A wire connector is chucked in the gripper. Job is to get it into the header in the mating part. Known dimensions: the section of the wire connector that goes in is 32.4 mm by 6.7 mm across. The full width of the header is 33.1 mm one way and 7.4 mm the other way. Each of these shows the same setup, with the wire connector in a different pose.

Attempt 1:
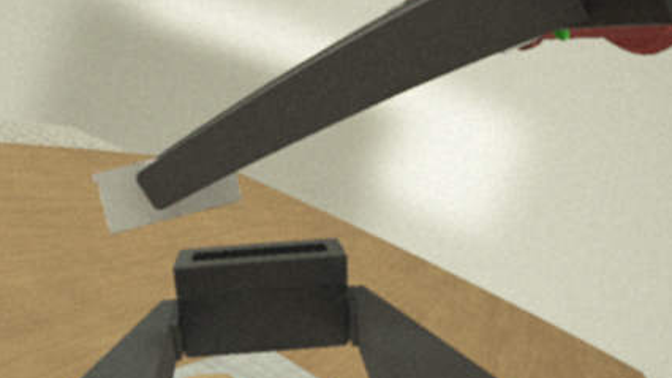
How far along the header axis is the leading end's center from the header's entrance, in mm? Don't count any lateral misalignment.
10.7 mm

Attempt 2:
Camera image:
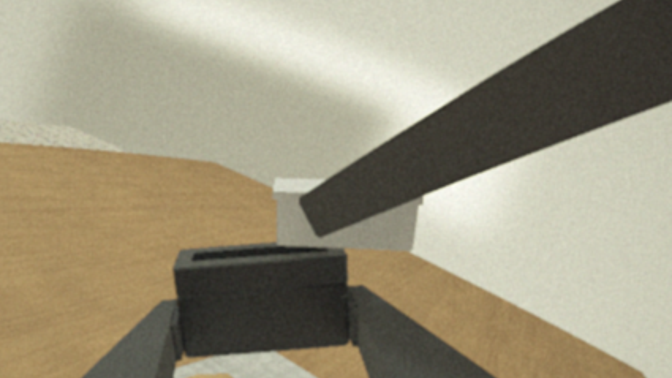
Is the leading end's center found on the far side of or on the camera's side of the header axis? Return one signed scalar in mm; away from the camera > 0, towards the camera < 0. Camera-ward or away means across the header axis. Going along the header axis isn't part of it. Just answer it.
-1.7
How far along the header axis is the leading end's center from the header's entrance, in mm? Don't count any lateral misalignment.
2.0 mm
